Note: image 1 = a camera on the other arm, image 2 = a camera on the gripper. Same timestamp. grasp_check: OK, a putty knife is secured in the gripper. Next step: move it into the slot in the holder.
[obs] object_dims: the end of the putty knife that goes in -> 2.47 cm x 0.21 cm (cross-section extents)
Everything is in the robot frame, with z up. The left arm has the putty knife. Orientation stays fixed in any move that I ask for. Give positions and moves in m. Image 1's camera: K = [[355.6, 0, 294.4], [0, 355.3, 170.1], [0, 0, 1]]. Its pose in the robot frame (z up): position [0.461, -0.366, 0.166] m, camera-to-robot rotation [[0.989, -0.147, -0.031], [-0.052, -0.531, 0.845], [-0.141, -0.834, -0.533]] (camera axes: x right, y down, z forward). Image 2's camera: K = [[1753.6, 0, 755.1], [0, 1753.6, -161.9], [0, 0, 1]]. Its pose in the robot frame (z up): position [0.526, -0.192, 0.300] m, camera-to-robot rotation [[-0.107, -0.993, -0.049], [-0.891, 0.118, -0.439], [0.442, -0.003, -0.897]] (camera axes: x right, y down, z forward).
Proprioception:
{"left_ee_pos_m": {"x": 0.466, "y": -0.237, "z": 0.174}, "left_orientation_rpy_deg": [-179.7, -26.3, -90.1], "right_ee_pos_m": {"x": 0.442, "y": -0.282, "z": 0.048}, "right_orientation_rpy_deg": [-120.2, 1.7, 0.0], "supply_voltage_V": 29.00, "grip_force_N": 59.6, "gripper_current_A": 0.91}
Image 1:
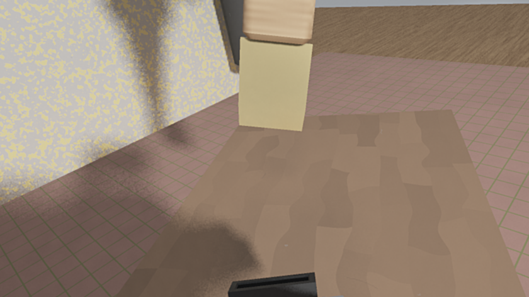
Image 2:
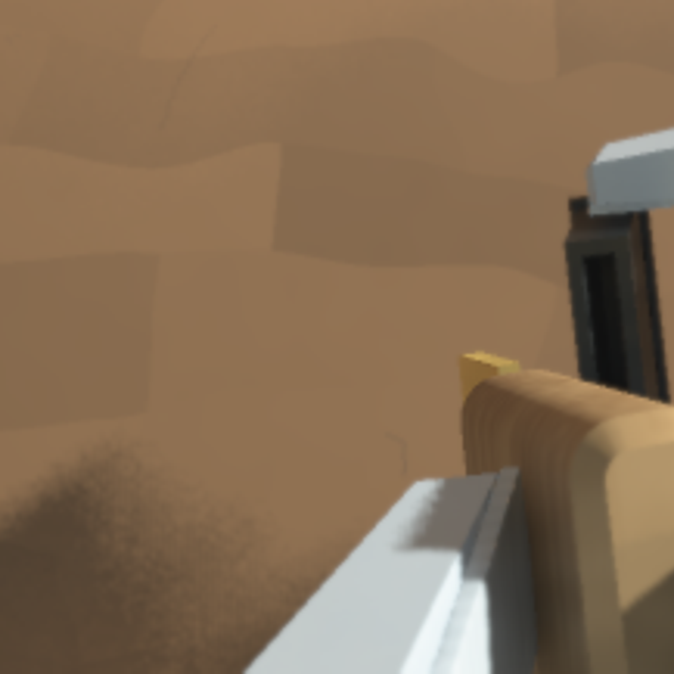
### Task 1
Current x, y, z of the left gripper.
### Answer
{"x": 0.466, "y": -0.237, "z": 0.174}
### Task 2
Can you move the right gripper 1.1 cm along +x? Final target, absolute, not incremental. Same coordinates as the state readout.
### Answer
{"x": 0.453, "y": -0.282, "z": 0.048}
